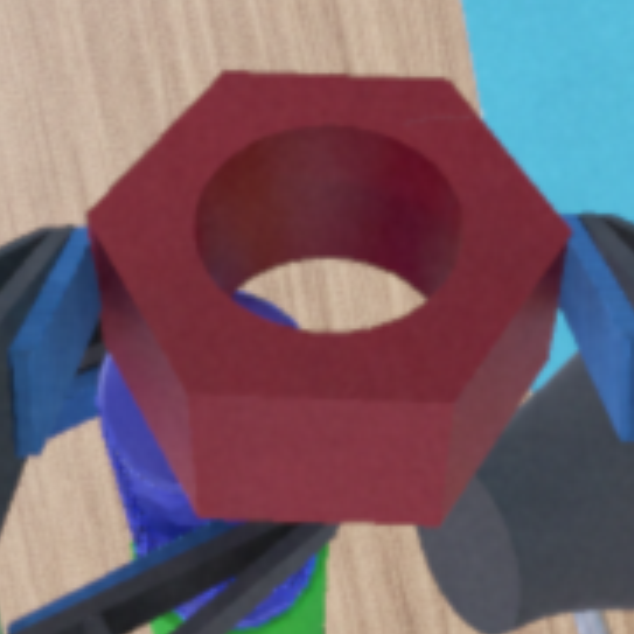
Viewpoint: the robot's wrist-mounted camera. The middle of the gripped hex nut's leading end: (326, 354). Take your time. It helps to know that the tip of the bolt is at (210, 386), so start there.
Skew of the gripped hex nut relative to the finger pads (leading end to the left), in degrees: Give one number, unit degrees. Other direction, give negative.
+1
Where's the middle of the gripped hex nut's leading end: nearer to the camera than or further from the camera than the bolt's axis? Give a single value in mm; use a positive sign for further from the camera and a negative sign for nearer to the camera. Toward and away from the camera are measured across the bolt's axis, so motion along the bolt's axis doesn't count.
+1
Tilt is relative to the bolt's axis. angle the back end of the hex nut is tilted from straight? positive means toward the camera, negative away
-12°
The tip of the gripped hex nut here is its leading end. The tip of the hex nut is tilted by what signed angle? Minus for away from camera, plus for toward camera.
+12°
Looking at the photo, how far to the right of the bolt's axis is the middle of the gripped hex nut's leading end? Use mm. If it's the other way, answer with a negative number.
+12
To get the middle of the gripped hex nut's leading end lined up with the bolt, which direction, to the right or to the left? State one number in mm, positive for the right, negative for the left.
-12
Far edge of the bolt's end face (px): (208, 290)
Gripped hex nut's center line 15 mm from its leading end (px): (328, 260)
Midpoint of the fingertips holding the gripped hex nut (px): (328, 261)
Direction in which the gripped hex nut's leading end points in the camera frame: [-0.03, 0.66, 0.75]
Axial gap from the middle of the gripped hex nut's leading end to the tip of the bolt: 5 mm
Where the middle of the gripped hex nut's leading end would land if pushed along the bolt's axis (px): (326, 375)
